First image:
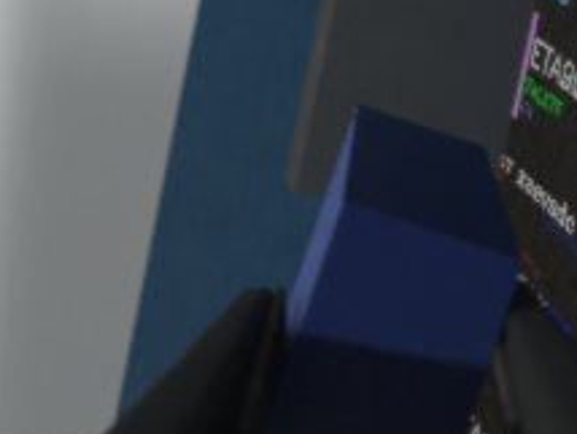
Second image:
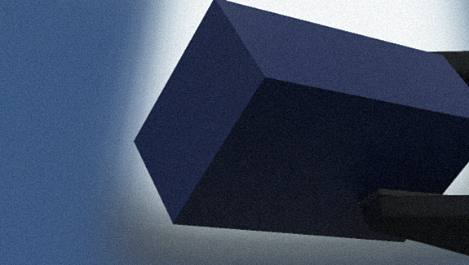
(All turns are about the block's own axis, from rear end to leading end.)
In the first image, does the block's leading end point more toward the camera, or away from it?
away

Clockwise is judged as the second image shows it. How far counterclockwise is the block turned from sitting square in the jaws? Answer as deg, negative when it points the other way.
20

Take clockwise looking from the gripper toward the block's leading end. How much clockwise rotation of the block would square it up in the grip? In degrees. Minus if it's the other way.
-20

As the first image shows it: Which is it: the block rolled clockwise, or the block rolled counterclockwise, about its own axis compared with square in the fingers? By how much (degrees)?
clockwise, 20°

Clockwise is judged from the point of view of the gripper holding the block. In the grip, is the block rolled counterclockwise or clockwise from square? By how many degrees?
clockwise, 20°
